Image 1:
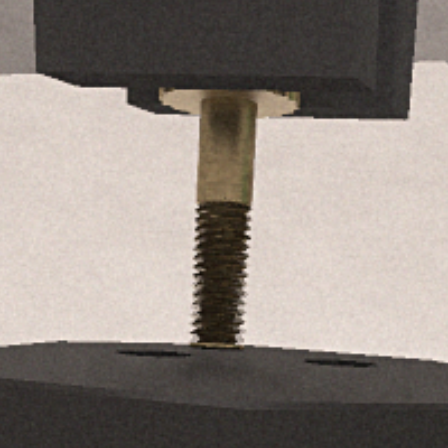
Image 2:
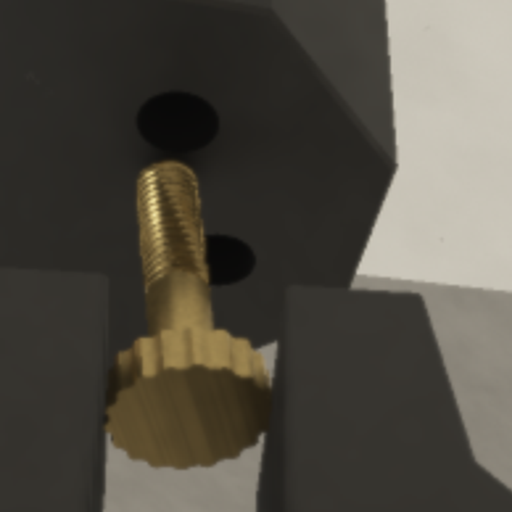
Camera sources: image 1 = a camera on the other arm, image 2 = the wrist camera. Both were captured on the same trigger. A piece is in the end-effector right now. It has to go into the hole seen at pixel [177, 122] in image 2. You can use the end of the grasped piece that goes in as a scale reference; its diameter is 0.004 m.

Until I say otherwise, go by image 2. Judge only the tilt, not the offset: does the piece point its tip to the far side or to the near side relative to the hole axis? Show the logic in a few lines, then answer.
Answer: If it were straight, the piece would be seen about 45° from end-on
It's seen about 44° from end-on
Its tail end leans 45 - 44 = 1° to the near side, so its tip points to the far side
Final answer: far side
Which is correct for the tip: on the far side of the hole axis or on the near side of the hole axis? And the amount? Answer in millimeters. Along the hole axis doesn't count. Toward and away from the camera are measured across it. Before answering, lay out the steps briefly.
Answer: Image 2: tip at [166, 182], hole at [177, 122]
Image 1: tip at [216, 348], hole at [153, 353]
Let g be the gap along the axis, d the offset away from image 2's camera, and s the offset to the right in image 2
s ≈ -0.5 mm
In image 2 it looks 3.9 mm out along the axis: 0.68 g + 0.74 d = 3.9
In image 1 it looks 0.5 mm out along the axis: 1.0 g - 0.03 d + 0.08 s = 0.5
Solving: g = 0.7 mm, d = 4.6 mm
Final answer: 4.6 mm to the far side
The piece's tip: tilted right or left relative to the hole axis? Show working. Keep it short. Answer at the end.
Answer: Tip at [166, 182]
10 mm back along its center line: [177, 295]
If it were straight, that would be at [158, 298]
The difference has a component of 19.0 px right
At about 16.58 px/mm, that's 19.0 / 16.58 = 1.1 mm
Its tail end leans asin(1.1 / 10) = 6° that way, so its tip points left
Final answer: left
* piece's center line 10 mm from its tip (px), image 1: [224, 202]
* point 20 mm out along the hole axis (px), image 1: [166, 58]
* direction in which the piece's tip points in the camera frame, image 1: [-0.05, 1.00, 0.00]
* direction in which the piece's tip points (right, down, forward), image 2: [-0.11, -0.72, 0.69]
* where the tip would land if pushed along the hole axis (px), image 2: [166, 174]
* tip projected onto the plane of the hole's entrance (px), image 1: [215, 358]
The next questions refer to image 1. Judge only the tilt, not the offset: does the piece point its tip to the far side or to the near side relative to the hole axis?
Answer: near side
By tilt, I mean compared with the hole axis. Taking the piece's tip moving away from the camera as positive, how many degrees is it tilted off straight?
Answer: -7°
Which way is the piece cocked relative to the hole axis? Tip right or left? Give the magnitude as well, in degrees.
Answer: 0°
